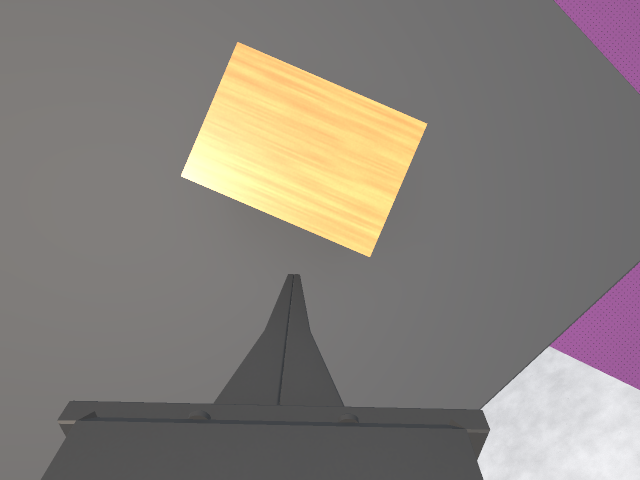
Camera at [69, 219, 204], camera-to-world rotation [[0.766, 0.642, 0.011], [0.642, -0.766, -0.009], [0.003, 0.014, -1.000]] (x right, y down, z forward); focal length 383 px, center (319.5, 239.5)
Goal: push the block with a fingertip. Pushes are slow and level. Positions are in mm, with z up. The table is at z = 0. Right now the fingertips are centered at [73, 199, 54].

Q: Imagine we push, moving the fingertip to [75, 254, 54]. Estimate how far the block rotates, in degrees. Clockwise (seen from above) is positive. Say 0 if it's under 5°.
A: -39

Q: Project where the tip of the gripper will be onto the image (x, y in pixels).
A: [387, 175]

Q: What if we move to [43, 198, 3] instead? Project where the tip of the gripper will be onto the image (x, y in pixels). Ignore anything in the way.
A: [254, 234]
